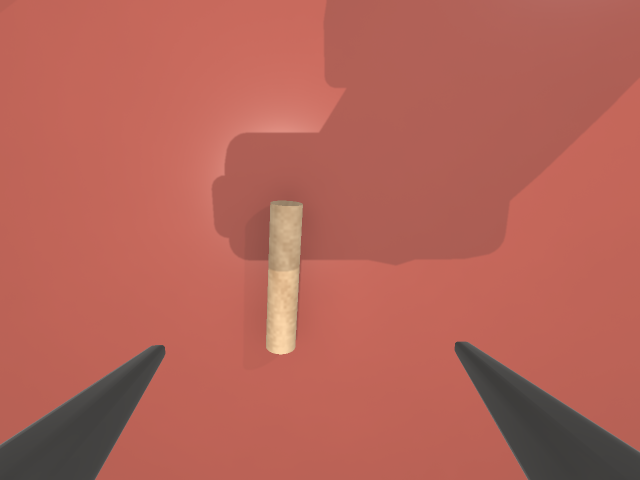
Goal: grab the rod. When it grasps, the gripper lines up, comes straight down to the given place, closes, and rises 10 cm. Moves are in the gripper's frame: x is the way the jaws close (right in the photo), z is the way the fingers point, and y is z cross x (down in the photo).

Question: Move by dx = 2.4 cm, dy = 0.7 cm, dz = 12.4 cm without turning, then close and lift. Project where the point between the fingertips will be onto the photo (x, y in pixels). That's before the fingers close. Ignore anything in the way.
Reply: [349, 252]

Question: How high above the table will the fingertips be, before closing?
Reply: 1.3 cm

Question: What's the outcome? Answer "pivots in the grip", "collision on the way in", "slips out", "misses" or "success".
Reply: collision on the way in

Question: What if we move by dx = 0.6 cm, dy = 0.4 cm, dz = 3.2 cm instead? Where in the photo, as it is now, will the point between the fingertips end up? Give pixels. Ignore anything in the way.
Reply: [326, 312]

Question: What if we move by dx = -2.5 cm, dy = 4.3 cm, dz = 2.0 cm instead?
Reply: [245, 422]

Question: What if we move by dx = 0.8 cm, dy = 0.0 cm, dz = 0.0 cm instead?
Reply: [339, 348]
